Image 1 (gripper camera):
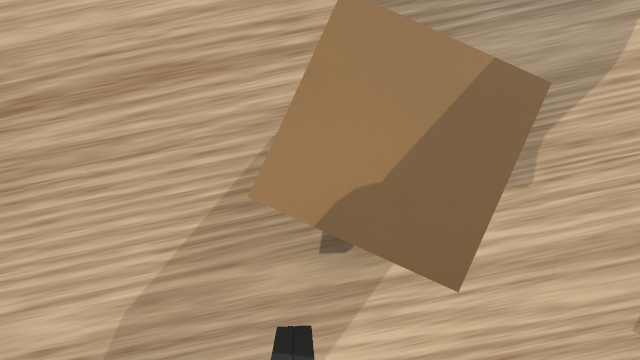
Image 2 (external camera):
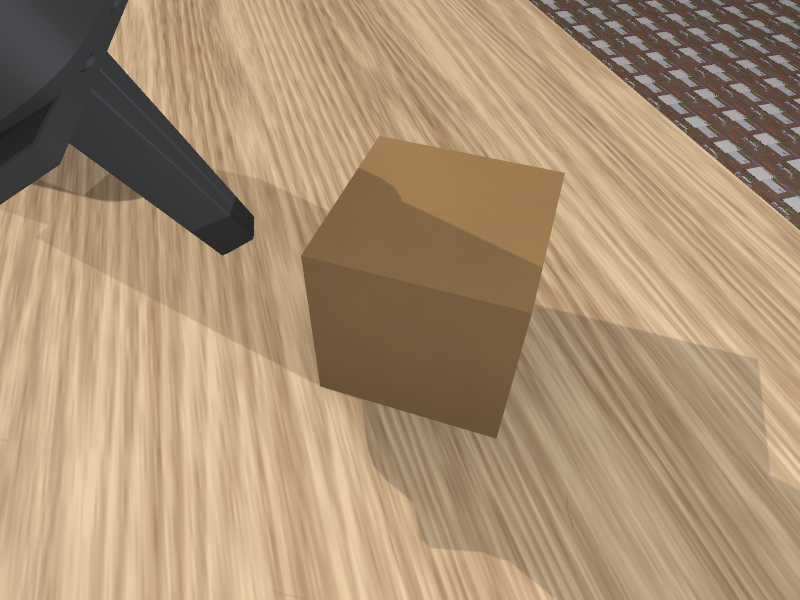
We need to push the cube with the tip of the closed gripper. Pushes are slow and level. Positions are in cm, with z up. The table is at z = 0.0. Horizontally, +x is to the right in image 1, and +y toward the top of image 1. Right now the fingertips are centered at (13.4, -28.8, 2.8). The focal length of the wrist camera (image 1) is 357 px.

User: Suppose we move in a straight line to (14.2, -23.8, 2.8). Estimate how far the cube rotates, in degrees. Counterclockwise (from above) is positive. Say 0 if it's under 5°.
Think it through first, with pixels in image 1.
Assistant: The push goes from (295, 336) to (320, 189).
In image 1, it goes mostly up.
The center of mass is at (380, 150).
The push's line passes left of the center of mass.
Pushing up, left of the center of mass, turns it clockwise.
Answer: -13

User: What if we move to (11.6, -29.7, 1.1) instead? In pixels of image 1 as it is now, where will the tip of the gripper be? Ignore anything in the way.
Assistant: (251, 341)
